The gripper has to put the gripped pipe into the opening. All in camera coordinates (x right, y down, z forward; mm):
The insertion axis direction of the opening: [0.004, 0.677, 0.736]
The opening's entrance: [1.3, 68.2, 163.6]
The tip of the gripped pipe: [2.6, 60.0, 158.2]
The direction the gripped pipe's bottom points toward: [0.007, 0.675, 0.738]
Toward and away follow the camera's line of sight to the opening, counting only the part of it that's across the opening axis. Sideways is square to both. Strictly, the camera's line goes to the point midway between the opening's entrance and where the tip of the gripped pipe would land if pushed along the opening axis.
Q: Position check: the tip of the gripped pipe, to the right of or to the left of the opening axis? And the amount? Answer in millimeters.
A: 1.3 mm right
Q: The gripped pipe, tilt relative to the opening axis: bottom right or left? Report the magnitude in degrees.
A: 0°
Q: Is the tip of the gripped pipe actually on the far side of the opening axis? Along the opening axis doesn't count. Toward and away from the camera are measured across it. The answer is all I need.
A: Yes
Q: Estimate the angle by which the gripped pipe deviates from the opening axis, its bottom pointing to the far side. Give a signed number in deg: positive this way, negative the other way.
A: 0
